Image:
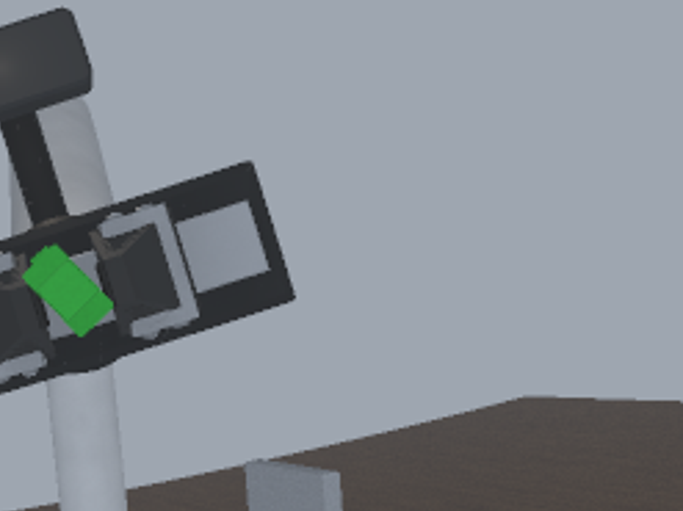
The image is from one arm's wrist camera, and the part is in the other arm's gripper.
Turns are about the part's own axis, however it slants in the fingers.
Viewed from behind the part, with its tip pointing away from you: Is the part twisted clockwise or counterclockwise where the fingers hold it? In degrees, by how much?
27 degrees clockwise
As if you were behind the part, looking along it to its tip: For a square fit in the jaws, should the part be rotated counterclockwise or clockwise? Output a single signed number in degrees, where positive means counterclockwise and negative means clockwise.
27
